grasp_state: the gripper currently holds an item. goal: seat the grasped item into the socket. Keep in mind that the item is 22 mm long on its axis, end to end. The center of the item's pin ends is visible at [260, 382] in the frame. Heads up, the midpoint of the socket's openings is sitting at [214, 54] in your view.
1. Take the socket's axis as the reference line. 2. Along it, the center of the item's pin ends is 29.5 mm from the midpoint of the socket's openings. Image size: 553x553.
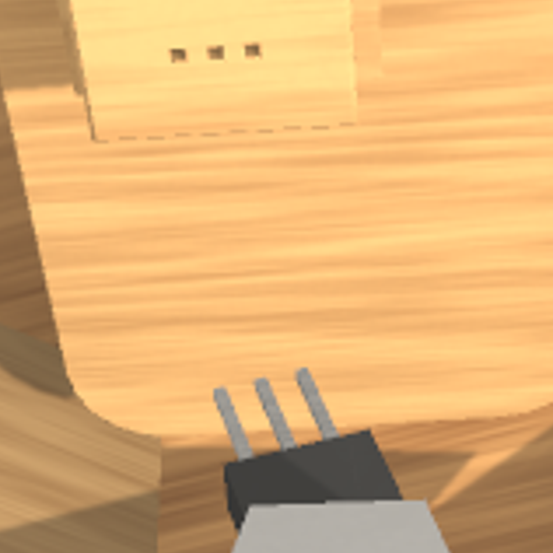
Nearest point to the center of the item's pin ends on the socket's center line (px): [207, 356]
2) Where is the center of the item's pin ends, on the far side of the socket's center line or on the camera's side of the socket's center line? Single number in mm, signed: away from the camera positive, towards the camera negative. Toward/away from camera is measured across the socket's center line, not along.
2.1
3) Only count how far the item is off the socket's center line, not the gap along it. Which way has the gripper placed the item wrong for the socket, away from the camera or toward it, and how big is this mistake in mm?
Away from the camera, 2.1 mm.
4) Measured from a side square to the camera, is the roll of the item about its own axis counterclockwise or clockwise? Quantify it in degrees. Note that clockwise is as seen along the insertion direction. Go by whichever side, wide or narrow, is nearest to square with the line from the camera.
Clockwise, 14°
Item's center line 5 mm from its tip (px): [284, 437]
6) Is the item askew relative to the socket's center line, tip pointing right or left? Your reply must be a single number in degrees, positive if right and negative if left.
-16
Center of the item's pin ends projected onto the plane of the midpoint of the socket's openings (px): [259, 81]
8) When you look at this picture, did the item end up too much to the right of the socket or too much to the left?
right
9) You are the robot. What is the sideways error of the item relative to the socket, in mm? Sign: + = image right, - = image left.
+3.1 mm
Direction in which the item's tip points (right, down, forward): [-0.29, -0.69, 0.66]
